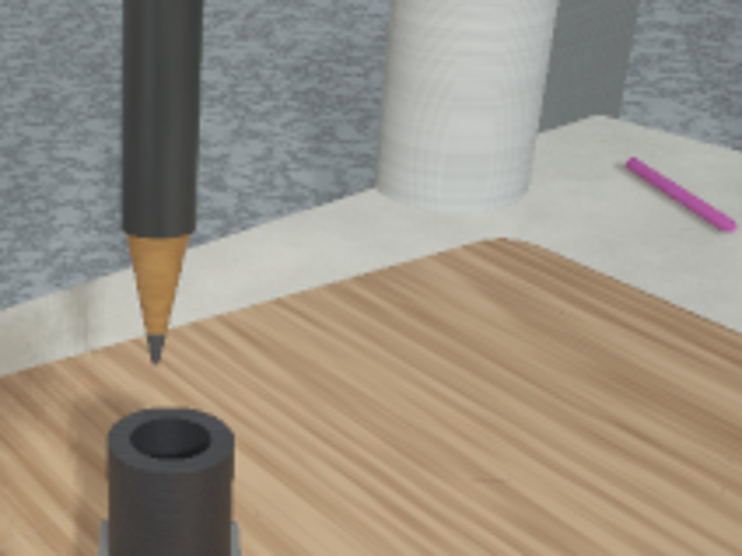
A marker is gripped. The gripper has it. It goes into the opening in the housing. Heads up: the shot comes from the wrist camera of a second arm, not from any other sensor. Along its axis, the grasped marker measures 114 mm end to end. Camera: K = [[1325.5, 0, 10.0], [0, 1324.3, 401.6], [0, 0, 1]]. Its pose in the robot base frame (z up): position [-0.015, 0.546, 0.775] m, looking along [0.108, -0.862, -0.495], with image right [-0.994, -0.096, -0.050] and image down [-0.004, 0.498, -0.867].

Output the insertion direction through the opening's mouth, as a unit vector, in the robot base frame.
[0.00, 0.00, -1.00]

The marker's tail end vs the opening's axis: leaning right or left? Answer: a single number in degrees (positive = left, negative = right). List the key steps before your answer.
Bottom at x=155, y=363
50 mm back along its center line: x=161, y=79
If it were straight, that would be at x=156, y=87
The difference has a component of 4.2 px right
At about 6.25 px/mm, that's 4.2 / 6.25 = 0.7 mm
Its tail end leans asin(0.7 / 50) = 1° that way, so its bottom points left
=> -1

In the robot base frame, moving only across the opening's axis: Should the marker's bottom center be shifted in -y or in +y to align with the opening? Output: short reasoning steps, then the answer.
Move right ≈ 2.8 mm, along [-1.00, 0.01, 0.00]
Move away from the camera ≈ -2.7 mm, along [-0.01, -1.00, 0.00]
y: 2.8 × 0.01 + -2.7 × -1.0 = 2.7 mm
=> +y

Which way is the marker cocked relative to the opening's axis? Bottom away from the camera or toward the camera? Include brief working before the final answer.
Bottom at x=155, y=363
50 mm back along its center line: x=161, y=79
If it were straight, that would be at x=156, y=87
The difference has a component of 9.3 px away from the camera
At about 1.8 px/mm, that's 9.3 / 1.8 = 5.2 mm
Its tail end leans asin(5.2 / 50) = 6° that way, so its bottom points toward the camera
=> toward

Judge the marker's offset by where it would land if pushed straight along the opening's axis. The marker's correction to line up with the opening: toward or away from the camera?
Toward

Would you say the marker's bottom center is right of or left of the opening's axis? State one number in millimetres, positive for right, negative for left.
-2.8

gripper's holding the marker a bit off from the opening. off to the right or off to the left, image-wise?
to the left

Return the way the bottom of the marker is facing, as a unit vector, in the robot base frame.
[0.01, 0.10, -0.99]
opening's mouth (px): x=170, y=438
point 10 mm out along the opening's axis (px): x=171, y=390
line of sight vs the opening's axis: 59°
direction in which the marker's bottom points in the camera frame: [0.03, 0.91, 0.41]
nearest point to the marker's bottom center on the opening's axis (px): x=171, y=371
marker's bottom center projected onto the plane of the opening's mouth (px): x=155, y=430
